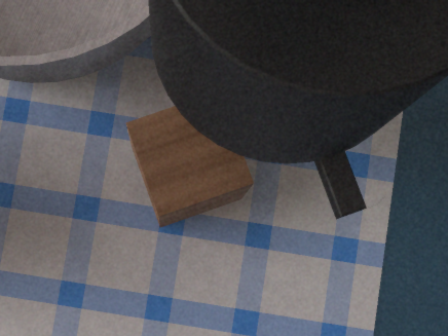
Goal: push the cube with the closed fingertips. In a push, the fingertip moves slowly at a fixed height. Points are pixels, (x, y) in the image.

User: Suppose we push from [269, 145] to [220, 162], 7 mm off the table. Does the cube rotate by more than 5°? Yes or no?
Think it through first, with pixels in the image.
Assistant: In the image, it goes mostly left.
The center of mass is at [187, 163]. Projected to the push's height, it's at [186, 169].
The push's line passes through the center of mass.
Pushing left, through the center of mass, slides it with almost no turn.
Answer: No
